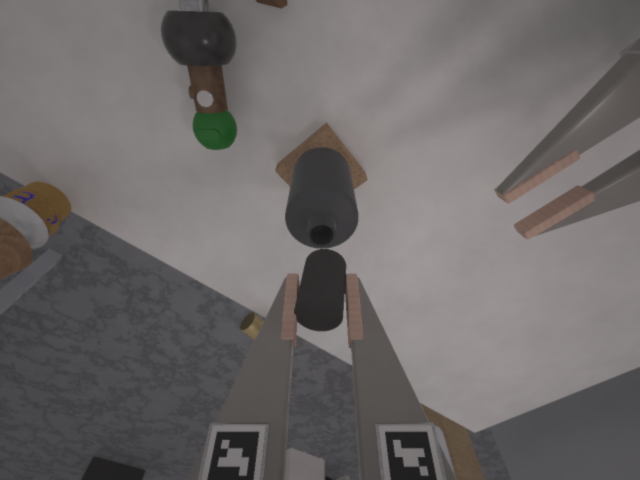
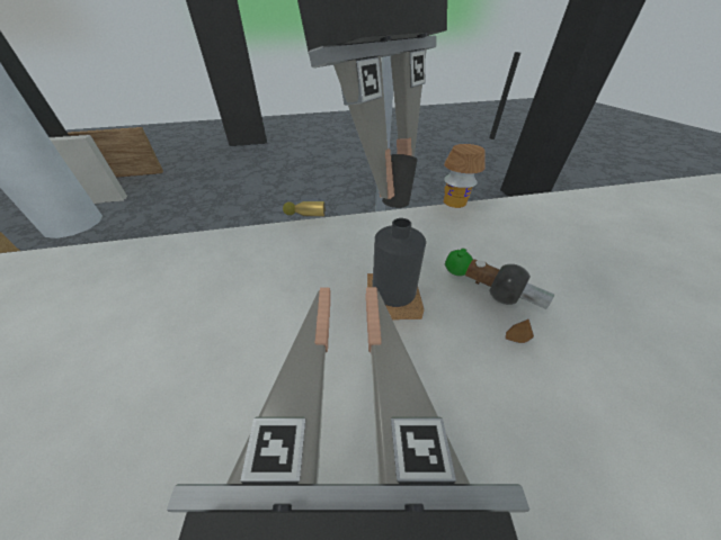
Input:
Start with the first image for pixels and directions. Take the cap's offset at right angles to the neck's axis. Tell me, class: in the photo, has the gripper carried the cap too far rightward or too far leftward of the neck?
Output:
It has carried it too far rightward.

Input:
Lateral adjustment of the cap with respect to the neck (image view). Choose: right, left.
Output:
Left

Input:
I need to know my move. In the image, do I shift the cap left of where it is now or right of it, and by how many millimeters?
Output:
Left of it, 1.6 mm

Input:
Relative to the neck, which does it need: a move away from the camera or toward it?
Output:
toward

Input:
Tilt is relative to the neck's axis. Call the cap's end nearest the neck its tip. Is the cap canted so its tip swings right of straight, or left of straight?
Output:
Right

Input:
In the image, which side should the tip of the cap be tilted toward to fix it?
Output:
Left

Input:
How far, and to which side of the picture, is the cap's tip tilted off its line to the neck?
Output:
6° to the right
